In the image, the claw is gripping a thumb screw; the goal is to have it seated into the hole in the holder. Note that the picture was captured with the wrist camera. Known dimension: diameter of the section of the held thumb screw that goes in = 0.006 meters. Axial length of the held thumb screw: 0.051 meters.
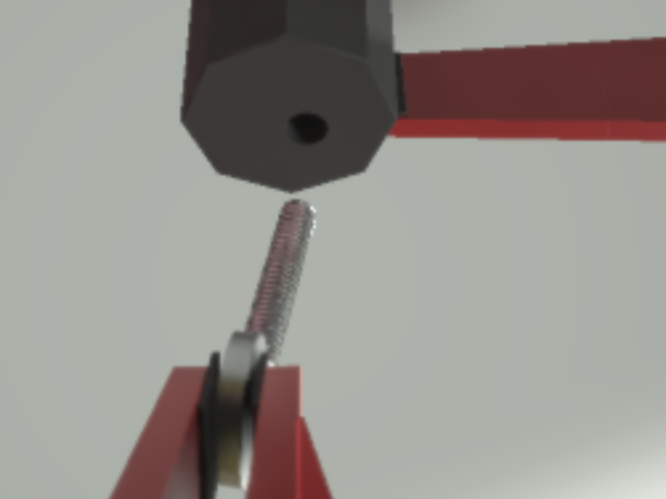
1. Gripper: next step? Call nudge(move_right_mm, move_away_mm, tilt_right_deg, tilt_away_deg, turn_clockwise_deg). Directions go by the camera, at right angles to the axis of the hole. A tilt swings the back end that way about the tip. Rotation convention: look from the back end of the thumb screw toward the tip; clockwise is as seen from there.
nudge(1.2, -8.6, 10, 8, 0)
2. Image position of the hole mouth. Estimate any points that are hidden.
(306, 128)
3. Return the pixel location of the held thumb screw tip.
(298, 212)
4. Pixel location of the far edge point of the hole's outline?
(306, 144)
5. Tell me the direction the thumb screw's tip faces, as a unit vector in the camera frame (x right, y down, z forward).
[0.19, -0.68, 0.71]
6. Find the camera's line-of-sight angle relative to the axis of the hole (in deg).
44.3°
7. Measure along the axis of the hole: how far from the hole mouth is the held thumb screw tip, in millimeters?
10 mm
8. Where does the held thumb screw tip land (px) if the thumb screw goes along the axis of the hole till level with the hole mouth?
(299, 166)
